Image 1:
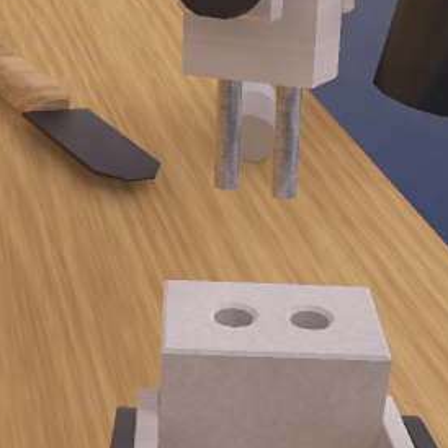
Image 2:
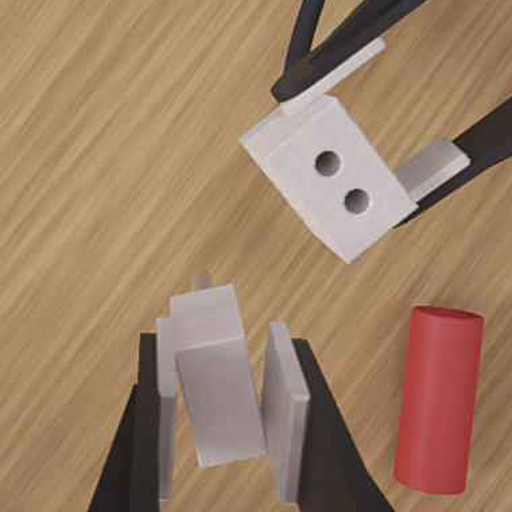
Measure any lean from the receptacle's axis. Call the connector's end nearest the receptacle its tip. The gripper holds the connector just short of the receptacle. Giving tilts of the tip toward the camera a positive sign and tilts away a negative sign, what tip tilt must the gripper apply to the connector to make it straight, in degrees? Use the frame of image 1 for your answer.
-7°
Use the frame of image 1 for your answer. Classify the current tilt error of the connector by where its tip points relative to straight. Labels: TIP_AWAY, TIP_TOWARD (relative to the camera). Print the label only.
TIP_TOWARD
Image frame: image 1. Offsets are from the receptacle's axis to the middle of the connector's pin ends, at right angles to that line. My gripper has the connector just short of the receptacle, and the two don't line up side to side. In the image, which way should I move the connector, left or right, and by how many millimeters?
Right, 3.2 mm
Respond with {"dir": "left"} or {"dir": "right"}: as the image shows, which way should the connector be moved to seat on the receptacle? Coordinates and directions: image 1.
{"dir": "right"}
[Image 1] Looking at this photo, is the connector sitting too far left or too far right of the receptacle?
It's sitting too far left.
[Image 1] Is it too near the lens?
No
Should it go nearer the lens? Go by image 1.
Yes
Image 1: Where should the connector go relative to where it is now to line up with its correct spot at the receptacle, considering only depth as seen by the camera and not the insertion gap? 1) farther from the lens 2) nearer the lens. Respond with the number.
2
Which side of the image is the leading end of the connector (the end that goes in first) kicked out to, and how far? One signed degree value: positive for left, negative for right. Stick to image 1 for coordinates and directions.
-2°
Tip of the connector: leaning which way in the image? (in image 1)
Right
